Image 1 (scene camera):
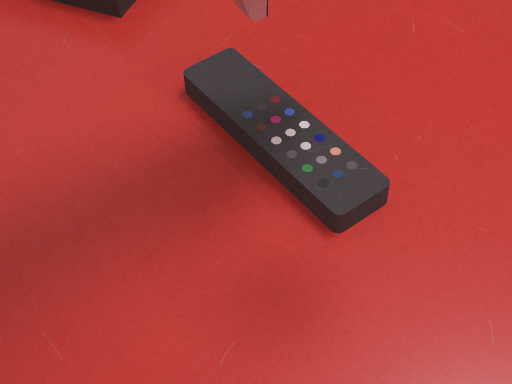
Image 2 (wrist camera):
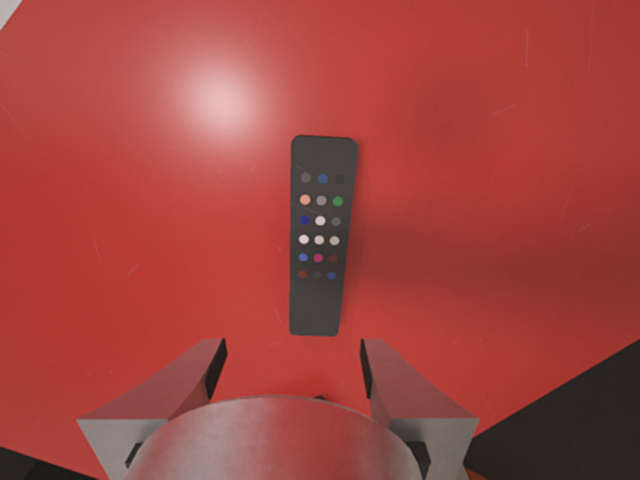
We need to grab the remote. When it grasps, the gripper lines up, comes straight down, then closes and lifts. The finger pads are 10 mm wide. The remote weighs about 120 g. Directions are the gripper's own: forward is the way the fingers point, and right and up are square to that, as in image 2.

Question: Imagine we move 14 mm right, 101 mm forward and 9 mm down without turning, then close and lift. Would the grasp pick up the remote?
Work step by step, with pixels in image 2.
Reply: Open fingertips: (283, 256) and (358, 257)
Their height above the table: 21 mm
Way in: clear.
Between the pads: nothing. They close 2 mm short of it.
Answer: No.
